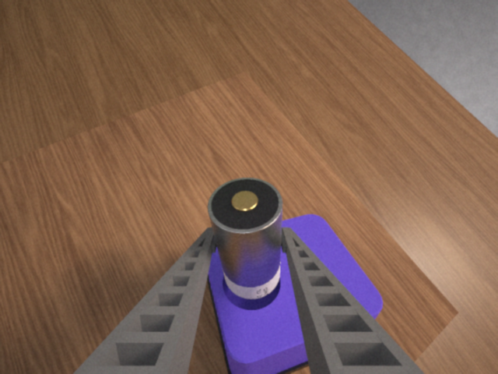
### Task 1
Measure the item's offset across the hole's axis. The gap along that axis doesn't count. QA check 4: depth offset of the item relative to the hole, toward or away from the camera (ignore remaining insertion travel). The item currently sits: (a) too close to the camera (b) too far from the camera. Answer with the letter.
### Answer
b
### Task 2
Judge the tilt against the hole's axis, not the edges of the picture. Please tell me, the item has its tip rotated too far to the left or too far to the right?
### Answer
Too far to the right.
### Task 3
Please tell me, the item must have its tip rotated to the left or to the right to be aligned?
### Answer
To the left.
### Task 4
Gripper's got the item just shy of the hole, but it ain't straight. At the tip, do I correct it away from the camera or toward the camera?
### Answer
Toward
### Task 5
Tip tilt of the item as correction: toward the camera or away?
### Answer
As correction, the tip should be tilted 4° toward the camera.
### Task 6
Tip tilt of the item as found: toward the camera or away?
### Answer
As found, the tip is tilted 4° away from the camera.
